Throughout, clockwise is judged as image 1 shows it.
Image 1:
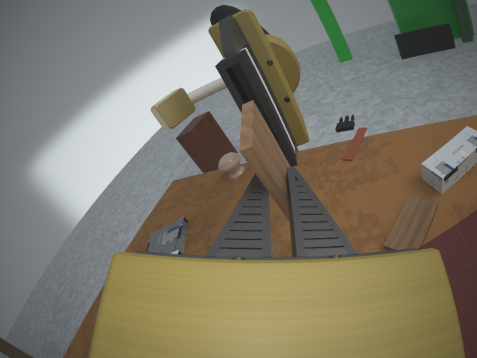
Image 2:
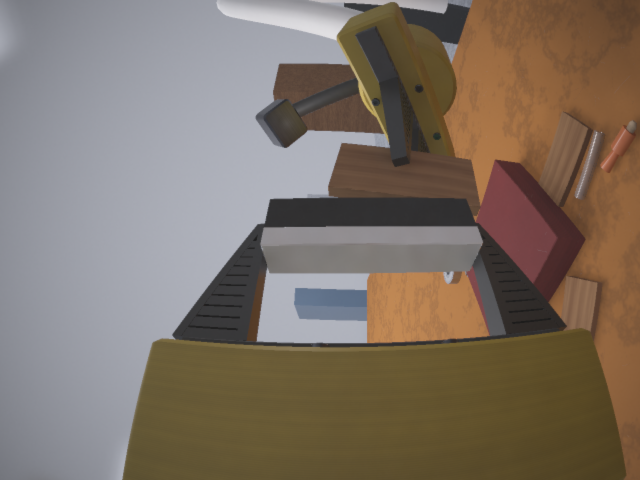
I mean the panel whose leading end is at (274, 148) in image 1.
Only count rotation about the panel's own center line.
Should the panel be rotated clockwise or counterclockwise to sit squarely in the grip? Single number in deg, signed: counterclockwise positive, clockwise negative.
-27
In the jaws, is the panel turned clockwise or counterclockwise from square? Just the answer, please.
counterclockwise
